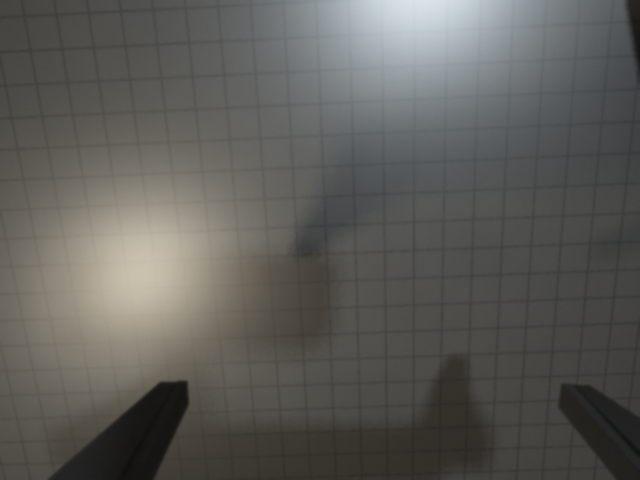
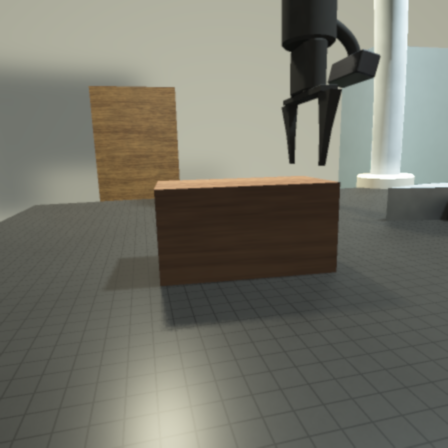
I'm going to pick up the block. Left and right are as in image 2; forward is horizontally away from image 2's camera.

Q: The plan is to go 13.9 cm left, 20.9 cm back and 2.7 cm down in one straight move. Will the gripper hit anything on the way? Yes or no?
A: Yes
